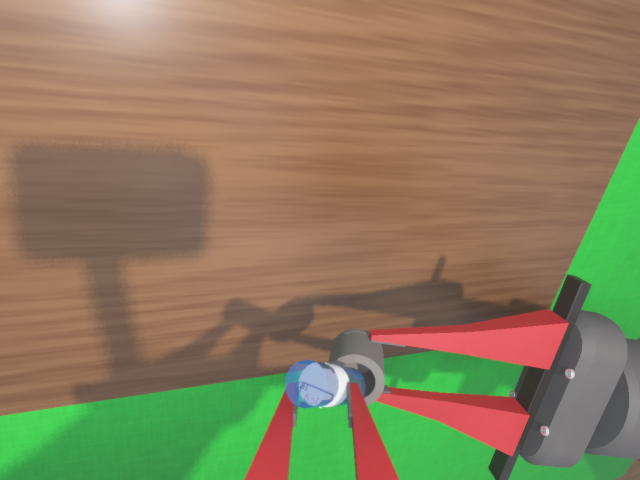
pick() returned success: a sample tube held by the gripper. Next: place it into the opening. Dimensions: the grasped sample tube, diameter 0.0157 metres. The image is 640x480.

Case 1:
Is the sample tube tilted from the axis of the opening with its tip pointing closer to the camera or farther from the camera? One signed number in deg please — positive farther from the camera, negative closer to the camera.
31

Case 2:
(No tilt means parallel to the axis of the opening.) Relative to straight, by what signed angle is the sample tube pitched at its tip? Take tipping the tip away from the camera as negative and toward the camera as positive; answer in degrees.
-31°

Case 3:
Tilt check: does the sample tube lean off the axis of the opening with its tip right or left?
right

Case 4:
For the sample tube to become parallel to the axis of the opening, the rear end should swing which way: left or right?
right

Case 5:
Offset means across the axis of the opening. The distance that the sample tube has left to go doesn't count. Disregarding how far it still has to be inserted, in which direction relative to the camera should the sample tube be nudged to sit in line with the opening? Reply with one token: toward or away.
away

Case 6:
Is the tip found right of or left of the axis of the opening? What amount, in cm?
left, 0.27 cm

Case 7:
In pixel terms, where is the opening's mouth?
(354, 381)

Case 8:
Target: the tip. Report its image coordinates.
(348, 385)

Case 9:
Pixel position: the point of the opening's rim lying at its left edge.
(334, 379)

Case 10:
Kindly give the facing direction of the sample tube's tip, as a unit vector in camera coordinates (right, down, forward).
[0.35, 0.29, 0.89]

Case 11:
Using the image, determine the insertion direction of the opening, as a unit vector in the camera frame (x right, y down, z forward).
[0.11, -0.25, 0.96]

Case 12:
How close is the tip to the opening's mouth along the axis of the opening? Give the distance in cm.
0.61 cm
